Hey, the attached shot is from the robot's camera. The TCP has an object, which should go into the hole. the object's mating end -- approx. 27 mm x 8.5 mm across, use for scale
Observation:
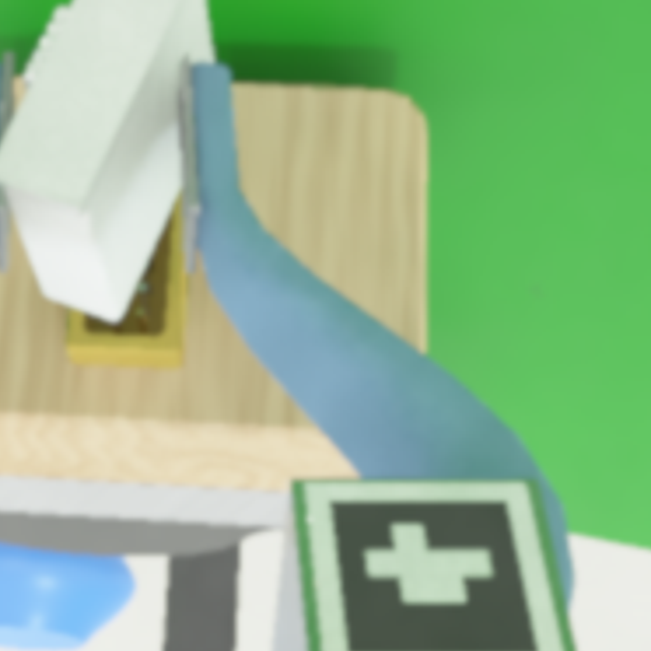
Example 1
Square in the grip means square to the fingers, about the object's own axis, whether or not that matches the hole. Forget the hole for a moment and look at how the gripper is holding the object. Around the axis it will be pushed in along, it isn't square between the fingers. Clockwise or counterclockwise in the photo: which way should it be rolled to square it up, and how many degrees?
counterclockwise, 24 degrees

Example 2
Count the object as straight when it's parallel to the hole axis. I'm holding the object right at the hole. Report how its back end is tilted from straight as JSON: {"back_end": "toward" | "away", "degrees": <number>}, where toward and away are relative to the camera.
{"back_end": "away", "degrees": 2}

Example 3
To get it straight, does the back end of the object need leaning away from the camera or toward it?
Toward the camera

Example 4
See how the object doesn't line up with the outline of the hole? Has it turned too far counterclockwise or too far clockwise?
clockwise

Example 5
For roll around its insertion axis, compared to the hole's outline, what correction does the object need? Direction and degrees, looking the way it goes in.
Counterclockwise 19°

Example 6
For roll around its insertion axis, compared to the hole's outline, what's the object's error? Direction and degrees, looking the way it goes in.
Clockwise 19°

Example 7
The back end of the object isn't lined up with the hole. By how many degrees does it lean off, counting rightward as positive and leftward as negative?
-2°

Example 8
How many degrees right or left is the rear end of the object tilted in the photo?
2° left.

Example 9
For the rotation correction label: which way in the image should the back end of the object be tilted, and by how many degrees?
Right, 2°

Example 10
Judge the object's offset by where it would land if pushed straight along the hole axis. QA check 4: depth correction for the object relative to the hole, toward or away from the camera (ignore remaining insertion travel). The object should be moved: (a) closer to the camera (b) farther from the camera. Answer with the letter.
b

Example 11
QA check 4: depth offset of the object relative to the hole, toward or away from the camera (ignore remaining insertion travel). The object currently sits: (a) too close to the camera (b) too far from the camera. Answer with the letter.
a

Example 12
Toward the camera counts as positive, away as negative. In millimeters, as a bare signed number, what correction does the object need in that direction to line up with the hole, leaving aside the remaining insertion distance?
-5.7
